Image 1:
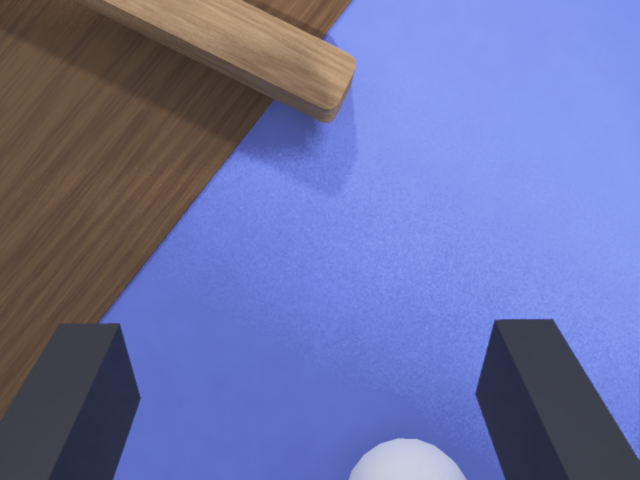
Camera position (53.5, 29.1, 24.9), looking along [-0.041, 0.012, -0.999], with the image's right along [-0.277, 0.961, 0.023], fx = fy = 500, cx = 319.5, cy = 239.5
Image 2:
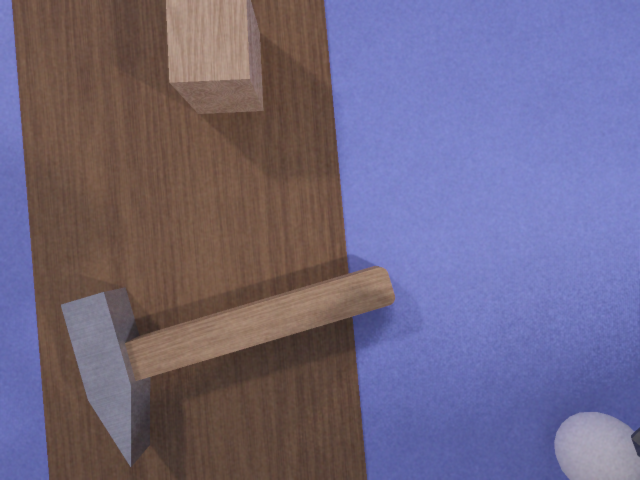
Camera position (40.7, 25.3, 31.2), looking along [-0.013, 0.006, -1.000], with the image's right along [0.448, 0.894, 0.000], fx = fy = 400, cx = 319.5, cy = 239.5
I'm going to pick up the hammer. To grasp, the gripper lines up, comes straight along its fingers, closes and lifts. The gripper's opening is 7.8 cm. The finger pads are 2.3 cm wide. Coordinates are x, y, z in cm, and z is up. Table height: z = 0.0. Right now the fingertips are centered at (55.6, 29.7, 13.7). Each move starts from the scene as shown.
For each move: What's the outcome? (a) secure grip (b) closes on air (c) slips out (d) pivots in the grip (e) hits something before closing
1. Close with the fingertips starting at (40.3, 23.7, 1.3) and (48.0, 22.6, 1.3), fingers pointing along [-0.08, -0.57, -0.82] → d
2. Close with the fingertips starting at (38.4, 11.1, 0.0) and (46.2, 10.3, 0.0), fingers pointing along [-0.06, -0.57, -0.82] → e
